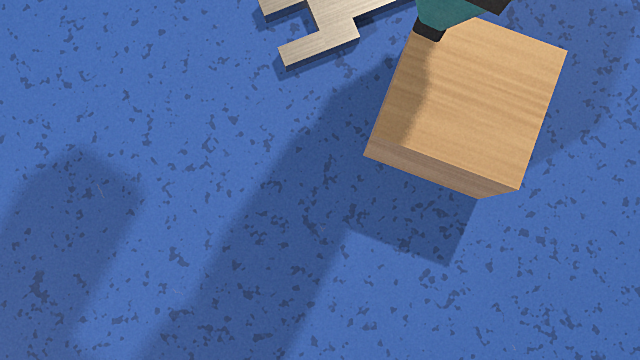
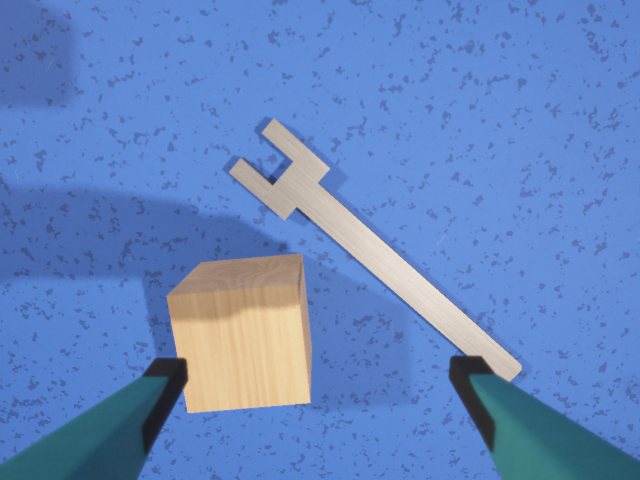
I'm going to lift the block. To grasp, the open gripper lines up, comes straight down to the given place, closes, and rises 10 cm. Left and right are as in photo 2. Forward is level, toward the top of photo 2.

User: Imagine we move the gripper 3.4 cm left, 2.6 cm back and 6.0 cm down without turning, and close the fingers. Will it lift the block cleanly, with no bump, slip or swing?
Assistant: Yes
